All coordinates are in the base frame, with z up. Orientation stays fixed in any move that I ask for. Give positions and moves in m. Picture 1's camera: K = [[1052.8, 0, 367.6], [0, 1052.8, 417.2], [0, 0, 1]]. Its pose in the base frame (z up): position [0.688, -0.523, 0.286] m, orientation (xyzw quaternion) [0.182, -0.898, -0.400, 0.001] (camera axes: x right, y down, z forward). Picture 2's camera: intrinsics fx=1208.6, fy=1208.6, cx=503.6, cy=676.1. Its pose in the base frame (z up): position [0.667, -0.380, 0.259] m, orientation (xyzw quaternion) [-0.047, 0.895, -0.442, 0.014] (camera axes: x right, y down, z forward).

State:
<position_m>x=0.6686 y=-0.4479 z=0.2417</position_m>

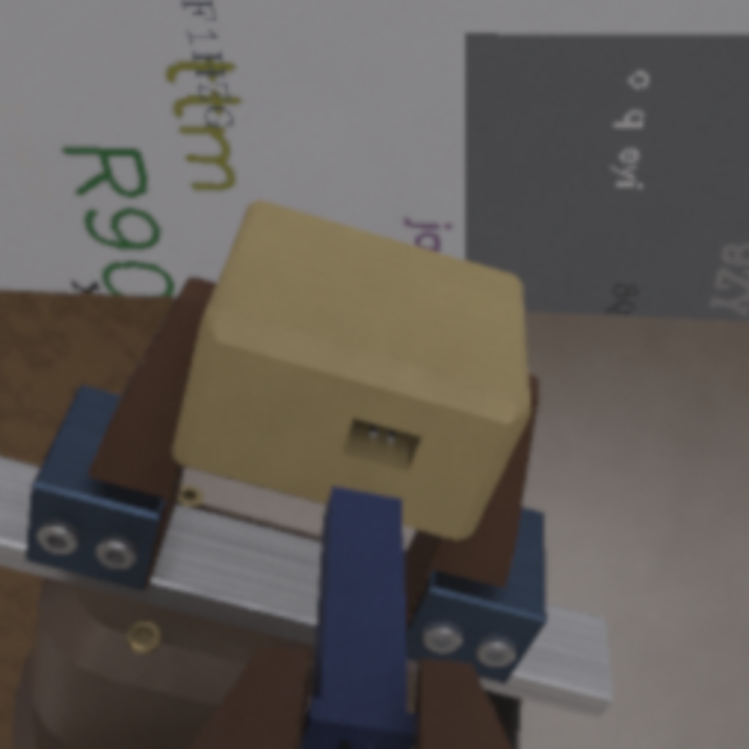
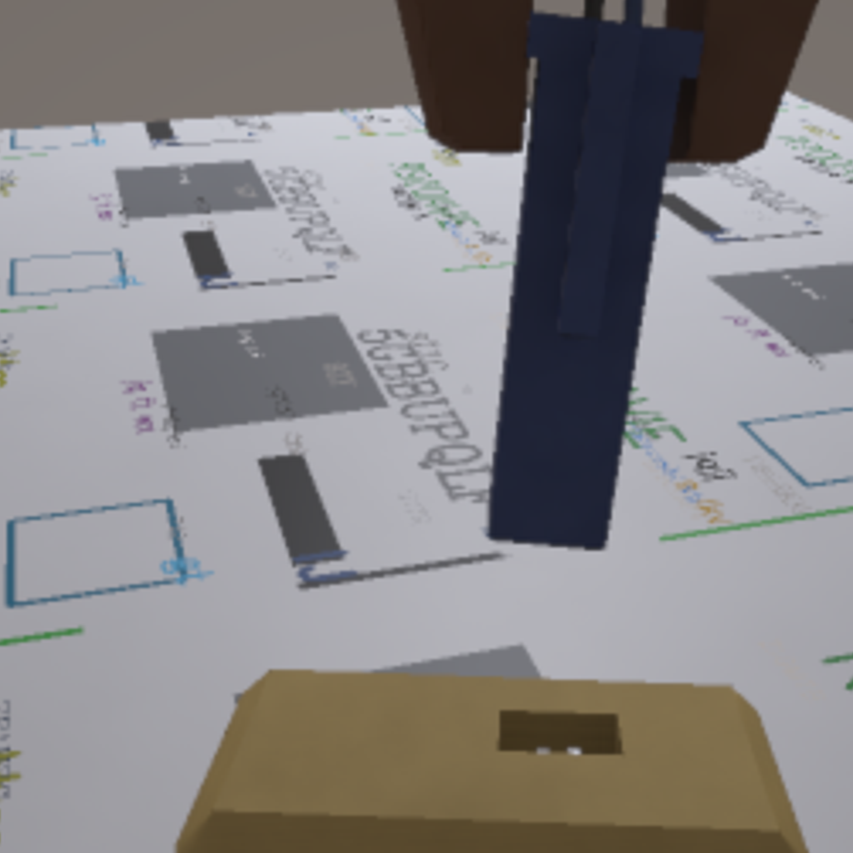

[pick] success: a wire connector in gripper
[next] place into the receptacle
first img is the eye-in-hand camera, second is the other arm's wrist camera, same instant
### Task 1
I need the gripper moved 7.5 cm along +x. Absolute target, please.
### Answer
x=0.7436 y=-0.4479 z=0.2417
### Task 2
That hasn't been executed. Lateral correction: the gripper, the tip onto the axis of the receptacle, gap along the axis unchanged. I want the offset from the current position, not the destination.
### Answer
x=-0.0017 y=0.0017 z=0.0003
